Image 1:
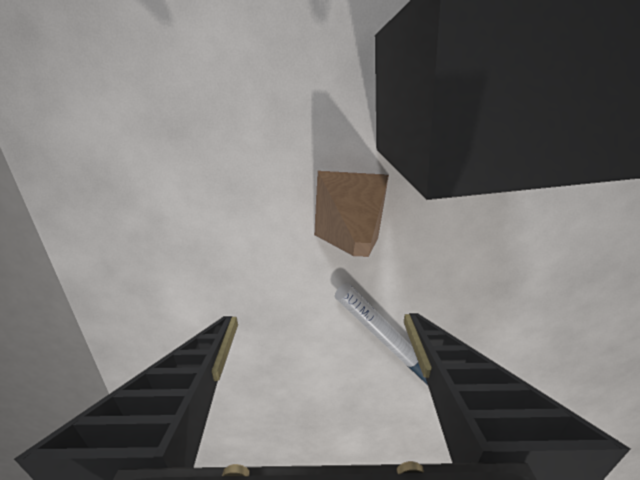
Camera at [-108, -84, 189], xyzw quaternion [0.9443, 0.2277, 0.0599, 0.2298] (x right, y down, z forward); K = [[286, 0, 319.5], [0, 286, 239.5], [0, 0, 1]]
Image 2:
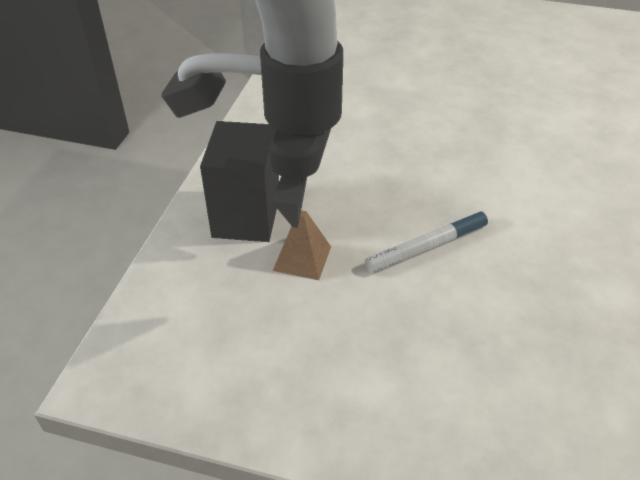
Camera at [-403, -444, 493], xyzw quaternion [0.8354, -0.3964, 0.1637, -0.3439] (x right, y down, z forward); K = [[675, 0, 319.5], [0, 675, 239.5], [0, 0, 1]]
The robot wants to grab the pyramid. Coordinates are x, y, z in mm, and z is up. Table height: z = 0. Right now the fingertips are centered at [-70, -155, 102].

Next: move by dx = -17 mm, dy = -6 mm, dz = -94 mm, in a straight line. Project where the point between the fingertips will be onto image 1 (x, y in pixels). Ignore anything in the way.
[293, 219]

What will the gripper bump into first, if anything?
The pyramid

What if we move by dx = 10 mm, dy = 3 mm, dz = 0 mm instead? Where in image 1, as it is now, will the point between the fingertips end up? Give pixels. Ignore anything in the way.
[346, 322]

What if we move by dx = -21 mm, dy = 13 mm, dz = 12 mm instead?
[280, 296]

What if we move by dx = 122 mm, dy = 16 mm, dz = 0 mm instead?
[567, 384]

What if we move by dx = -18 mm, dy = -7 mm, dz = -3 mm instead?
[273, 311]
